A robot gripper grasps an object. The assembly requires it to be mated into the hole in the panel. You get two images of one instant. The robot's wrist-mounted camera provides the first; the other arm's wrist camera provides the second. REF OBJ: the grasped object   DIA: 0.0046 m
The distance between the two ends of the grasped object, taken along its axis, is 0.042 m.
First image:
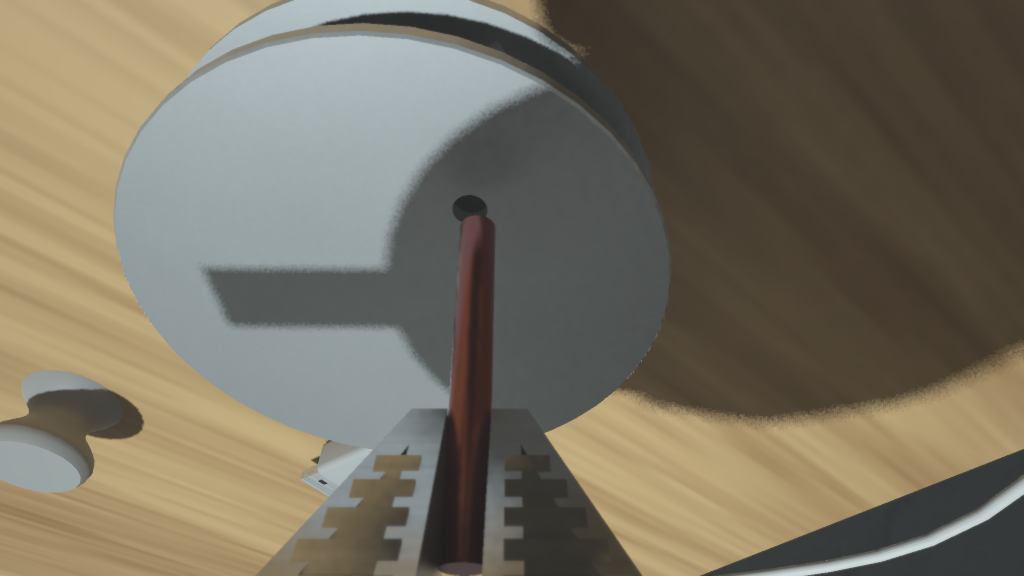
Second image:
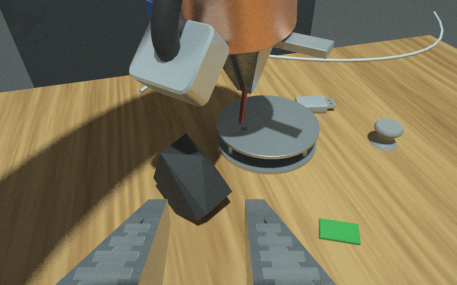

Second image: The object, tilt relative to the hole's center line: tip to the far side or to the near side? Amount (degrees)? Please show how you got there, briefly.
If it were straight, the object would be seen about 54° from end-on
It's seen about 63° from end-on
Its back end leans 63 - 54 = 9° to the far side, so its tip points to the near side
Answer: 9° to the near side

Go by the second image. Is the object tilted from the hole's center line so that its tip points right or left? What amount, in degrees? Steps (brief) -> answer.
Tip at (241, 122)
20 mm back along its center line: (243, 99)
If it were straight, that would be at (241, 101)
The difference has a component of 2.0 px right
At about 1.29 px/mm, that's 2.0 / 1.29 = 1.6 mm
Its back end leans asin(1.6 / 20) = 5° that way, so its tip points left
Answer: 5° left

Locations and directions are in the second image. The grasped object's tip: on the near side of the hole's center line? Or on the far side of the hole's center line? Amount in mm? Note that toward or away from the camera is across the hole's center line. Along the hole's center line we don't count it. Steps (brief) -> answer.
The second image: tip at (241, 122), hole at (244, 128)
The first image: tip at (477, 227), hole at (469, 209)
Let g be the gap along the axis, d the offset away from the second image's camera, and s the offset to the right in the second image
s ≈ -2.3 mm
In the second image it looks 4.9 mm out along the axis: 0.79 g + 0.61 d = 4.9
In the first image it looks 1.3 mm across the axis (right is positive): 0.61 d - 0.79 s = 1.3
Solving: g = 6.9 mm, d = -0.8 mm
Answer: 0.8 mm to the near side

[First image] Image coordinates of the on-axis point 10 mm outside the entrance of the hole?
(465, 254)

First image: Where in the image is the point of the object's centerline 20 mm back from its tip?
(472, 358)

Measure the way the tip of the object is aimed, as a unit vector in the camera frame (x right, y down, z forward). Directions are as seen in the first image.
[0.00, -0.80, 0.61]

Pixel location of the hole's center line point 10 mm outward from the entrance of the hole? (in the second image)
(244, 118)

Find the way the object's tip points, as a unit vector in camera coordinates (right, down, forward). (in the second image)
[-0.08, 0.86, 0.50]

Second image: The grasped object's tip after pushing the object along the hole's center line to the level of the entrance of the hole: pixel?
(241, 129)

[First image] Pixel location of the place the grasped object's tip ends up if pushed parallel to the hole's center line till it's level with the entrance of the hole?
(480, 198)
